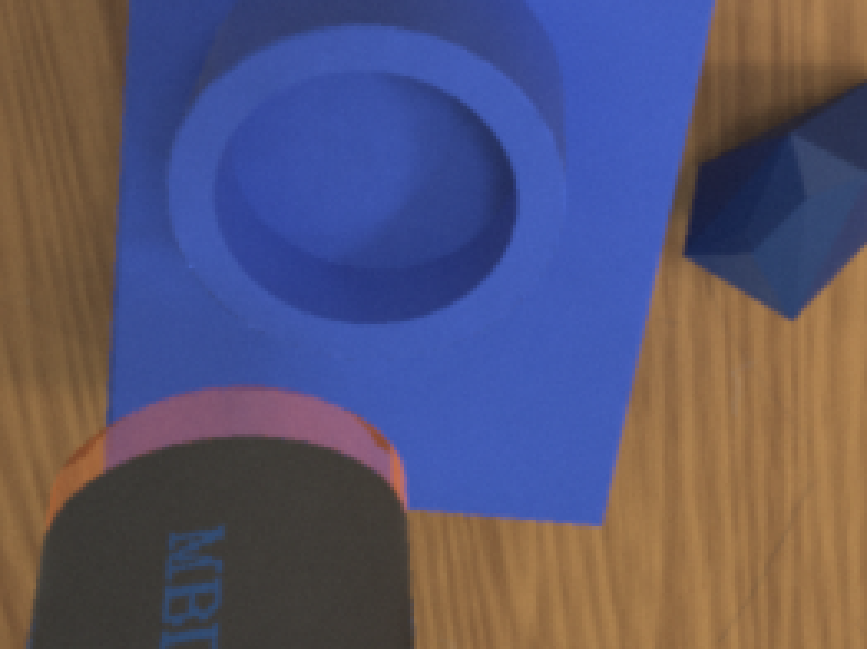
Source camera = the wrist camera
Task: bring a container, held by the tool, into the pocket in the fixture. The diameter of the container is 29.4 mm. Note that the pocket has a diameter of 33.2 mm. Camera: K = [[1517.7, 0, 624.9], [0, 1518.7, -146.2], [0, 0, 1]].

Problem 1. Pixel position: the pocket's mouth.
(366,202)

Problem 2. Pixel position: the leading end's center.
(232,481)

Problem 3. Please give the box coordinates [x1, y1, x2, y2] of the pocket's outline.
[214, 70, 517, 324]

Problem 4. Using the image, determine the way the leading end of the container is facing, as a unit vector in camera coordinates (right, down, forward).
[-0.17, -0.55, 0.82]

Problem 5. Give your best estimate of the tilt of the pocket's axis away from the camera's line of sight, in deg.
35

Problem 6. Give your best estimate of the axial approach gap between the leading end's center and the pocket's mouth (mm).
38.4

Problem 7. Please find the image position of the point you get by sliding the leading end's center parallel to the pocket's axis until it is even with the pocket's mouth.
(298,216)

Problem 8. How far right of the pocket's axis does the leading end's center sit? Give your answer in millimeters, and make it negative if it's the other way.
-6.9

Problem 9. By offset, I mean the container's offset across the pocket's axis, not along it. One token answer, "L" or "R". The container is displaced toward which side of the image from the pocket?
L

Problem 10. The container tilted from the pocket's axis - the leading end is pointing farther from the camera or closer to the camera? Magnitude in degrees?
9 deg closer

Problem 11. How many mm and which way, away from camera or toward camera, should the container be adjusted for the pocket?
3.3 mm toward the camera.

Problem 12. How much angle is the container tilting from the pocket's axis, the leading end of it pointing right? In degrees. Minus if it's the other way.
-10
